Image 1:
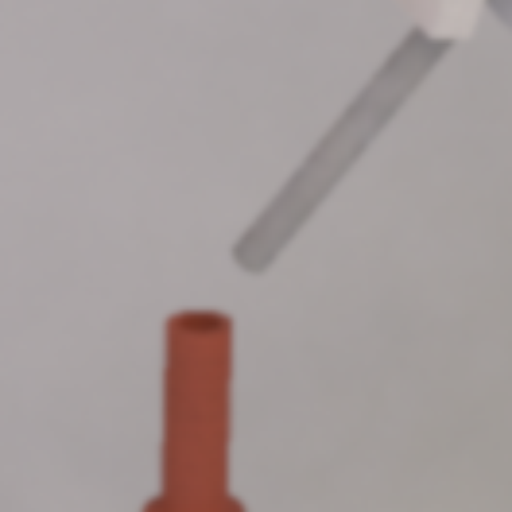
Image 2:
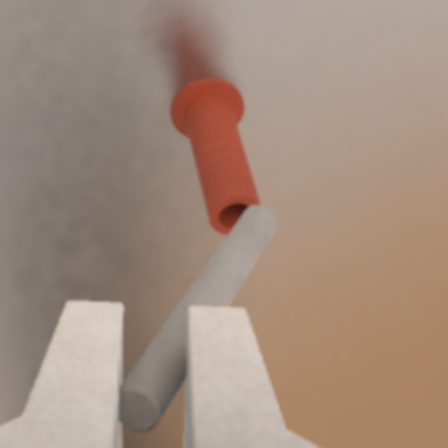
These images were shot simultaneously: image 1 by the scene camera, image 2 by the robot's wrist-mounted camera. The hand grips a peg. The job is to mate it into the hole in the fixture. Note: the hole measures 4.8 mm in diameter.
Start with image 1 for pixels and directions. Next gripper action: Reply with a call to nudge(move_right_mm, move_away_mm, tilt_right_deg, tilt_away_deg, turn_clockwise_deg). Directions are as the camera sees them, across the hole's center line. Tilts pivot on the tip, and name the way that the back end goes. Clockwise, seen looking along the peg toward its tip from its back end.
nudge(-4.8, 8.5, -34, 6, 0)
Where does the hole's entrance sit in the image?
(199, 322)
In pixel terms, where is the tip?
(246, 262)
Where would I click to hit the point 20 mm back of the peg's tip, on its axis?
(358, 126)
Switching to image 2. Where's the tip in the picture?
(260, 220)
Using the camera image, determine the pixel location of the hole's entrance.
(235, 216)
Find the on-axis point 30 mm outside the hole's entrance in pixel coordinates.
(286, 404)
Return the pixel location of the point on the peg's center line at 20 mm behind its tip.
(217, 286)
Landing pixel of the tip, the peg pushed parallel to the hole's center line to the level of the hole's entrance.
(242, 162)
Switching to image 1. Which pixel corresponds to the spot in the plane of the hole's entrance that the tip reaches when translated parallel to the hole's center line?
(243, 354)
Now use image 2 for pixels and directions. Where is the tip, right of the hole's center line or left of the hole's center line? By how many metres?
0.0028 m right
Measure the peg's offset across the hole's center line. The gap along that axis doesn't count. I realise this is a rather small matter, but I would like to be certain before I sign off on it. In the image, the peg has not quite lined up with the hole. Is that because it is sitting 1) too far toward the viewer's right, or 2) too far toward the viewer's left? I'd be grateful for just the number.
1
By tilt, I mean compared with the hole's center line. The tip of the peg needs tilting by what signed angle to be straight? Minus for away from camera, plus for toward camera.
+30°
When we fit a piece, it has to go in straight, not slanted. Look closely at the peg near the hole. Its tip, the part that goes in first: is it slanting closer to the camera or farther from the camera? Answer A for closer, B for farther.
B
